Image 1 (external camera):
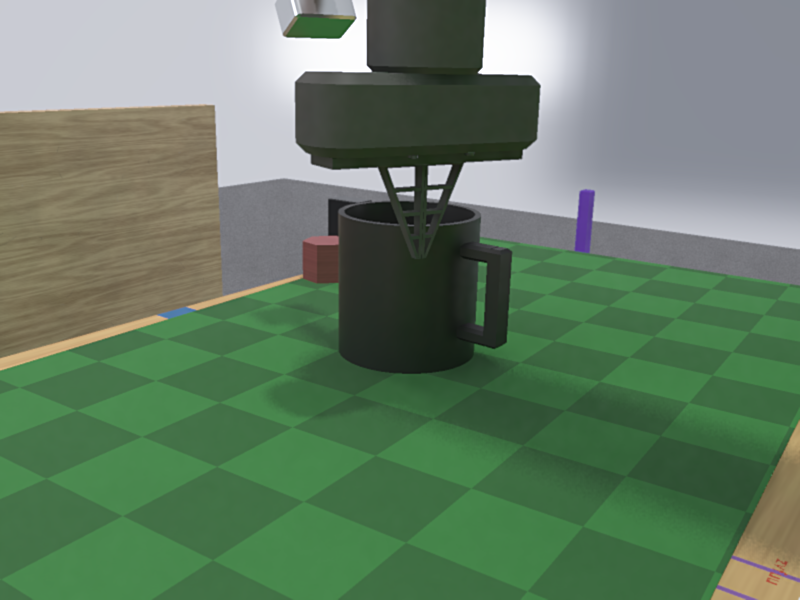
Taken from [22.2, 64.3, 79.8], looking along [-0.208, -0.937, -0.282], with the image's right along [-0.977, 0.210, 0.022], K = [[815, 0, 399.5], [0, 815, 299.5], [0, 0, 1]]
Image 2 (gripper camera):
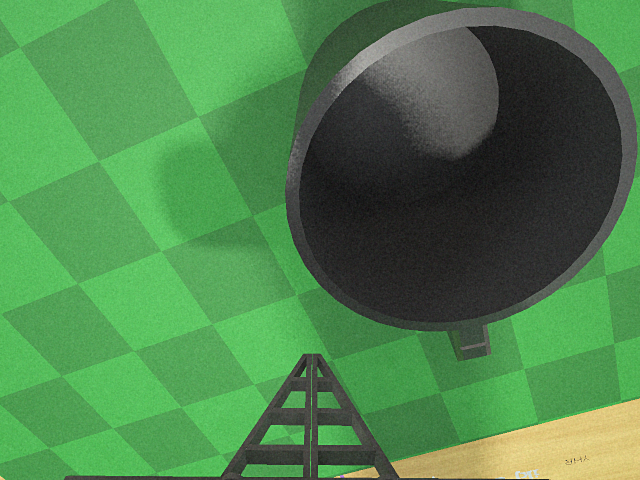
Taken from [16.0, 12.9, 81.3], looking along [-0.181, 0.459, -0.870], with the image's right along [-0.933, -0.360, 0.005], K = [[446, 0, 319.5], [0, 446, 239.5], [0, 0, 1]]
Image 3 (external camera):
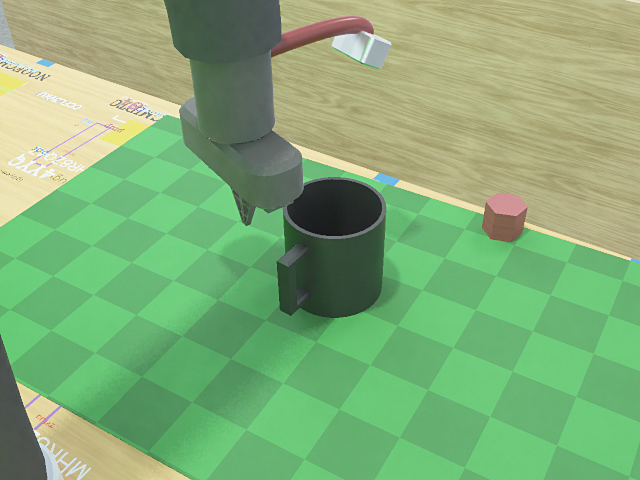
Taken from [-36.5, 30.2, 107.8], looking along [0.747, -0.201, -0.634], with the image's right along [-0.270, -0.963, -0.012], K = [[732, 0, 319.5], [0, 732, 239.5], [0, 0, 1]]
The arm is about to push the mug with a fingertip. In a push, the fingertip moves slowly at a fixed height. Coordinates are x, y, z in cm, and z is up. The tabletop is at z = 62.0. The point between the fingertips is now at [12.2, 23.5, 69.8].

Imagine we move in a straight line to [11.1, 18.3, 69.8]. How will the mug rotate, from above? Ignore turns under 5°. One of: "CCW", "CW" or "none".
none

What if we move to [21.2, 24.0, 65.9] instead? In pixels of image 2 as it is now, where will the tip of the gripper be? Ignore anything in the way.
[93, 234]

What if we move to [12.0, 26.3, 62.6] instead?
[297, 295]

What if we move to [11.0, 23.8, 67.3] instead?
[335, 325]

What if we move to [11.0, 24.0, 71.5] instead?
[340, 415]

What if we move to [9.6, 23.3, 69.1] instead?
[379, 359]

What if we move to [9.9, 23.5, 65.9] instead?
[362, 307]

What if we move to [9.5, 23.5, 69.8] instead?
[382, 378]
